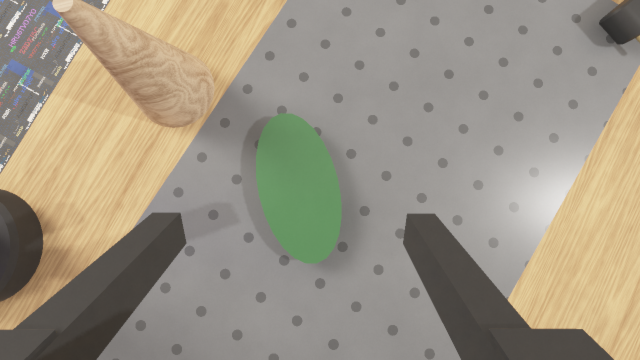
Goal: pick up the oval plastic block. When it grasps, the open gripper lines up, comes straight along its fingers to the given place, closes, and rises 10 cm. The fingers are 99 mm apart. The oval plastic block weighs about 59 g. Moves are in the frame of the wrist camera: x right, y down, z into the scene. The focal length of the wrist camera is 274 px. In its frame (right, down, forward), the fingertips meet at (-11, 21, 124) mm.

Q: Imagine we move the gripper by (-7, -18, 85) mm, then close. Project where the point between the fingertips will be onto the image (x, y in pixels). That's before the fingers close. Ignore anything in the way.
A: (296, 184)

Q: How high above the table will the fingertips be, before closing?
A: 8 mm

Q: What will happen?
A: It's held firmly, and lifts cleanly.

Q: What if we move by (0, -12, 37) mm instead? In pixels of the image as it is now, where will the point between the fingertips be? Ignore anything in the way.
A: (300, 195)

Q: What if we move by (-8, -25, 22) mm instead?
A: (283, 172)

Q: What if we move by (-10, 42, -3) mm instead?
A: (271, 322)

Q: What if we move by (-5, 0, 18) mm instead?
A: (288, 221)
